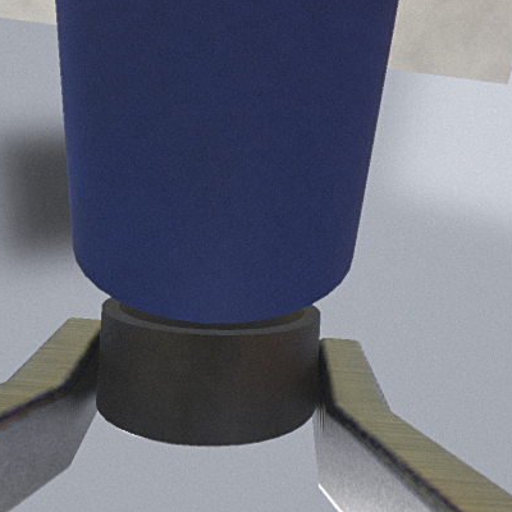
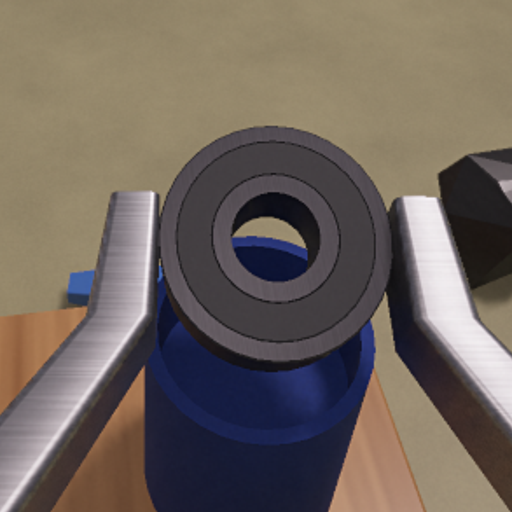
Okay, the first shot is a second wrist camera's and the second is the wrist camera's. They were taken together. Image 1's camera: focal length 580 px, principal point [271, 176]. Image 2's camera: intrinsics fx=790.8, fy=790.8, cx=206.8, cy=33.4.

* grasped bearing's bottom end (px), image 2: [267, 257]
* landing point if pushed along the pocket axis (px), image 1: [217, 222]
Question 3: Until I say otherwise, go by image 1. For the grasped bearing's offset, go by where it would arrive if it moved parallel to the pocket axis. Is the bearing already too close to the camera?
No
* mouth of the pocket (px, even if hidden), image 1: [216, 232]
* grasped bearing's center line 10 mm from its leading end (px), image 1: [209, 365]
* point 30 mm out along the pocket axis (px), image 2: [276, 216]
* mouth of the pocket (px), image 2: [259, 328]
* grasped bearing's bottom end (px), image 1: [213, 306]
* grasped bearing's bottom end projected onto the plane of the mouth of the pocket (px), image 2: [259, 313]
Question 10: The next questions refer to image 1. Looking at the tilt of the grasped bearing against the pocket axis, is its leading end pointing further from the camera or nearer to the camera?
further
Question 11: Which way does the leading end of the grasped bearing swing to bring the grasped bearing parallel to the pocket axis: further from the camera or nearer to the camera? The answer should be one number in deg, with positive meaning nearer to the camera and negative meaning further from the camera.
+26
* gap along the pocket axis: 16.2 mm
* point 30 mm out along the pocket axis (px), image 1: [208, 380]
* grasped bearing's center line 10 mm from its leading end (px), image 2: [272, 244]
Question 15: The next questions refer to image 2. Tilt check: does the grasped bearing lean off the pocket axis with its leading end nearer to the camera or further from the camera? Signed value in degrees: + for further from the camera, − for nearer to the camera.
+26
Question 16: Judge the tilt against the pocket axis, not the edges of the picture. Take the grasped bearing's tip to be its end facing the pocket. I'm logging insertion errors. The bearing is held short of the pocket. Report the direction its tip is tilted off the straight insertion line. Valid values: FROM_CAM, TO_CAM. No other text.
FROM_CAM
